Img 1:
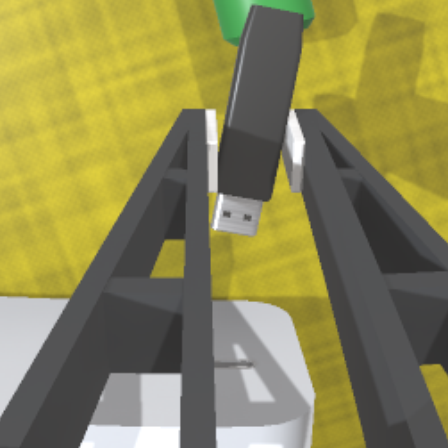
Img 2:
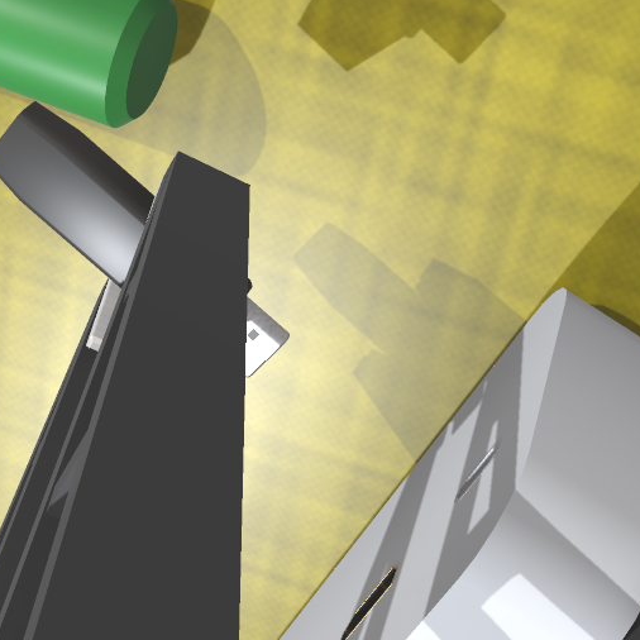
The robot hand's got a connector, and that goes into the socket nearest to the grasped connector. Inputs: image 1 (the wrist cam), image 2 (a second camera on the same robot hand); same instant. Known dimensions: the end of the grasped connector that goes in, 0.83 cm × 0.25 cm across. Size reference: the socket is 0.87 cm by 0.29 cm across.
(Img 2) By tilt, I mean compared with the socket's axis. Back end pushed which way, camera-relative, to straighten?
Away from the camera.

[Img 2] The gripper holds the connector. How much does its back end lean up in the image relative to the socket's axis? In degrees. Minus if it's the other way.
8.3

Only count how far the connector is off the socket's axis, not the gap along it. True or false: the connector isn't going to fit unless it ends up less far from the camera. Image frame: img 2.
False

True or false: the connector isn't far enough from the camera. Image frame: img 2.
True

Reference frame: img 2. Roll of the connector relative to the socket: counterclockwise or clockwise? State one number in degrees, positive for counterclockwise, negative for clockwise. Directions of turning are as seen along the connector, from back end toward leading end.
0.0

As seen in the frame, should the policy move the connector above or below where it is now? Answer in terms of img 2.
Above
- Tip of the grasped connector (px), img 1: (233, 231)
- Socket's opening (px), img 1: (230, 364)
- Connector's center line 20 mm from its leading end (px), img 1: (255, 121)
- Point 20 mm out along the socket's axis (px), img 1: (232, 268)
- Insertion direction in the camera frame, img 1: [0.00, 0.99, 0.14]
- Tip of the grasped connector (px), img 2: (269, 357)
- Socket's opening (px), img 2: (476, 472)
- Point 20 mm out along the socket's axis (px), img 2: (334, 380)
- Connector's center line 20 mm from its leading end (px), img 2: (139, 243)
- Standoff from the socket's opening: 28.1 mm
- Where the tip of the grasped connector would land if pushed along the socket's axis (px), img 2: (472, 487)
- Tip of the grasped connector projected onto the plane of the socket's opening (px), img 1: (230, 371)

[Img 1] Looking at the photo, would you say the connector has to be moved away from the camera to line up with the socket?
Yes
